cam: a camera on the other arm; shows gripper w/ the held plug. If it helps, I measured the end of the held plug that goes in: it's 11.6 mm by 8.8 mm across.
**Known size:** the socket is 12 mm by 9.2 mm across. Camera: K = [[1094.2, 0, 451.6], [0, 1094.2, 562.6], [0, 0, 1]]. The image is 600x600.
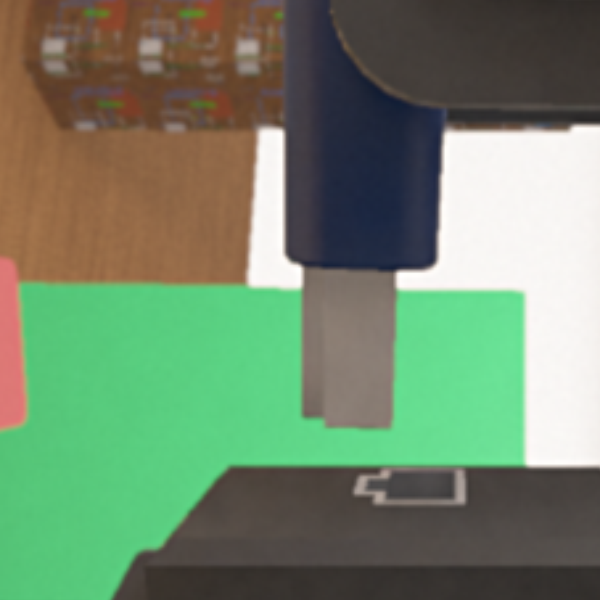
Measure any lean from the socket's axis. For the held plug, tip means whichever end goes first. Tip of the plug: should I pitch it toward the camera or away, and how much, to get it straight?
Toward, 2.7°
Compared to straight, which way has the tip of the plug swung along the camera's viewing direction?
Away from the camera
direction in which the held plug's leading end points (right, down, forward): [-0.05, 0.93, 0.36]
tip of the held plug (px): (358, 414)
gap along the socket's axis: 7.3 mm
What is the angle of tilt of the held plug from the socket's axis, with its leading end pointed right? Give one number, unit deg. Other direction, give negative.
-2.8
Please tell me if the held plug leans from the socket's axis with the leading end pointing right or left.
left
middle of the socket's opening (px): (421, 485)
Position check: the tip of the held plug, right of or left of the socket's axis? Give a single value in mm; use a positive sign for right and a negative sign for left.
-6.3
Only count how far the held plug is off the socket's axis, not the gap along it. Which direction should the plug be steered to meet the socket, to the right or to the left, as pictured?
It should be steered to the right.
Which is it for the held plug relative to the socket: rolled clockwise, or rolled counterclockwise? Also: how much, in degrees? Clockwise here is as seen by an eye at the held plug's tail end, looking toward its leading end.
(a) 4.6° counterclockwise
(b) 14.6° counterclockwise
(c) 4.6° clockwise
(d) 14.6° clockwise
a
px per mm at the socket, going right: 9.8
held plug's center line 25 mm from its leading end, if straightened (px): (350, 147)
